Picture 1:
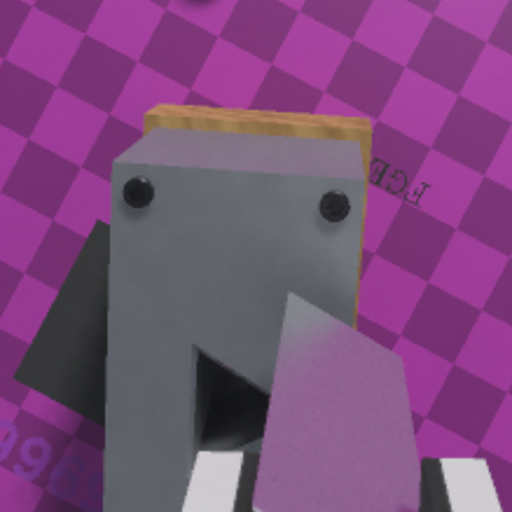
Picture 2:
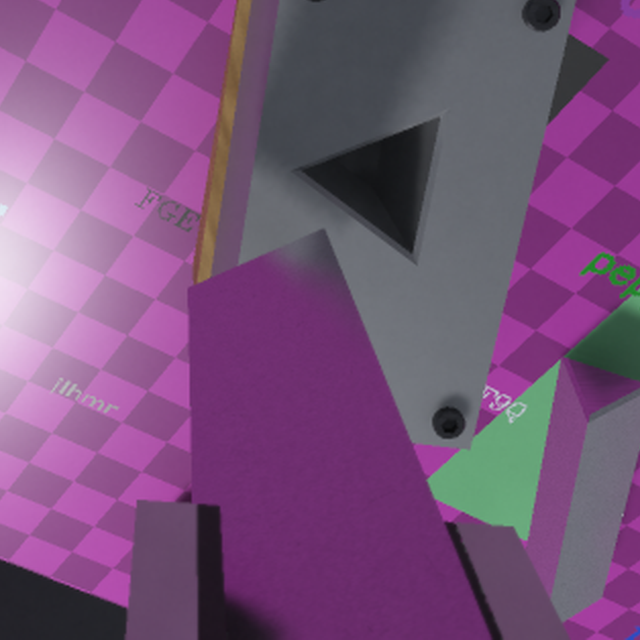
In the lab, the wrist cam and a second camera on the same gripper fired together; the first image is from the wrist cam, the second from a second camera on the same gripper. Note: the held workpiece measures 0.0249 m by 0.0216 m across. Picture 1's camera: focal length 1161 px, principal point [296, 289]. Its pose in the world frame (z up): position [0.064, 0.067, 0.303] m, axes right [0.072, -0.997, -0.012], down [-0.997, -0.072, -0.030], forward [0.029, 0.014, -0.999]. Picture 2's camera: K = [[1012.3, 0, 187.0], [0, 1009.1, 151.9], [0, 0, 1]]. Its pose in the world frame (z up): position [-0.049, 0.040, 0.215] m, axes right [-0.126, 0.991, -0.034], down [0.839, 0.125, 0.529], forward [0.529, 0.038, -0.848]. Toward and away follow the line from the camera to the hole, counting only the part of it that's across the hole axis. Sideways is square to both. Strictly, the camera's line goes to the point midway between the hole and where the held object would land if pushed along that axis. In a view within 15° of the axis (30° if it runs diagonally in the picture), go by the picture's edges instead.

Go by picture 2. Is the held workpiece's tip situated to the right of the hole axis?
no

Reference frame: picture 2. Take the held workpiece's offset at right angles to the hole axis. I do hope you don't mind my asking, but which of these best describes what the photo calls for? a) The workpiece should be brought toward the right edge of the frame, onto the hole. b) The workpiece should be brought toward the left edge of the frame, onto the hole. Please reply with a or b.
a

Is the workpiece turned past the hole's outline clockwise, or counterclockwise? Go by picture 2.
counterclockwise

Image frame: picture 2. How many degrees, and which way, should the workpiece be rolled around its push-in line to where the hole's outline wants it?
3° clockwise.

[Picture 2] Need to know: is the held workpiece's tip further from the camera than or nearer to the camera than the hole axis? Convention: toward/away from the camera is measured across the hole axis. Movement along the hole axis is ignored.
further

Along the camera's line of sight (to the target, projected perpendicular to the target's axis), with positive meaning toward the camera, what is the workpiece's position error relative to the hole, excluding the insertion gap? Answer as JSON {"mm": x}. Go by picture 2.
{"mm": -6.7}
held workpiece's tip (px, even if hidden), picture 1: [325, 353]
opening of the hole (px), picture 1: [230, 414]
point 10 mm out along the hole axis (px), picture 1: [226, 433]
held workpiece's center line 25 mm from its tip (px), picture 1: [323, 398]
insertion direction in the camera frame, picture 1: [0.03, -0.25, 0.97]
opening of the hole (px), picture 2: [385, 182]
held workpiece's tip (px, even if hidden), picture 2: [272, 291]
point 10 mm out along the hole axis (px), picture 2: [397, 200]
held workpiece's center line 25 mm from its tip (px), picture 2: [287, 360]
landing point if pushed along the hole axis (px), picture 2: [267, 266]
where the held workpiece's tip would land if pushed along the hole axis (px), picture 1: [326, 336]

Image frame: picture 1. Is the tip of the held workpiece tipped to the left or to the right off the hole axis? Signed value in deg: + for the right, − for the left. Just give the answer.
0

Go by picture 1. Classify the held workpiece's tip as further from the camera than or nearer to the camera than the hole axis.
nearer

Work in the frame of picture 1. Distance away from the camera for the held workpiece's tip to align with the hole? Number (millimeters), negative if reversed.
19.6
